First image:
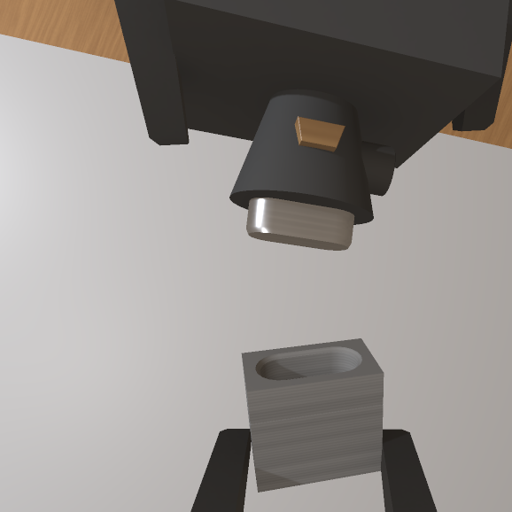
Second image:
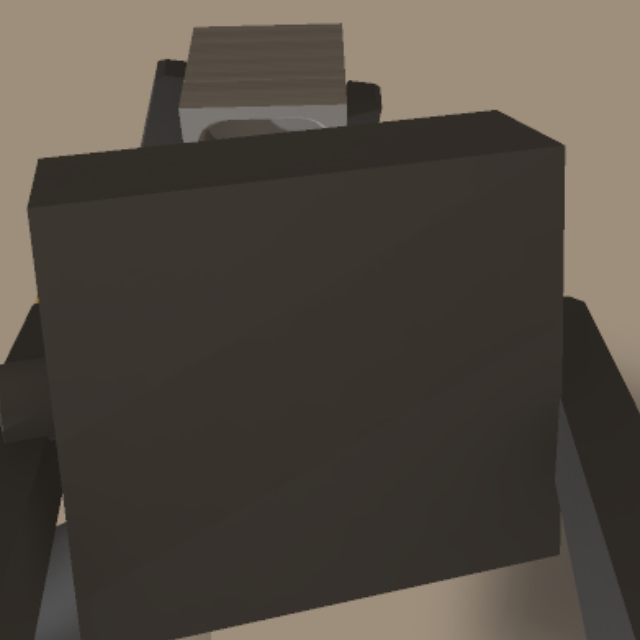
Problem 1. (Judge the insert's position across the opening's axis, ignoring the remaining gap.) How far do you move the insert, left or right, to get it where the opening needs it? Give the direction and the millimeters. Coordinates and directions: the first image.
0.9 mm right
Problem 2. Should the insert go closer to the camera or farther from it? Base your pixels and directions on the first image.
Closer
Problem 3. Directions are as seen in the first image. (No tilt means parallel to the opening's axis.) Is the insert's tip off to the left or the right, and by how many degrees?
The left, 9°
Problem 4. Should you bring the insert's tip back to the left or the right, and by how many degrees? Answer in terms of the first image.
The right, 9°
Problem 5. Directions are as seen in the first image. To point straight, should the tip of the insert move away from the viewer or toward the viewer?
away
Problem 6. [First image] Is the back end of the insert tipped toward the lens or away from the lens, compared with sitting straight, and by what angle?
Away from the lens, 26°
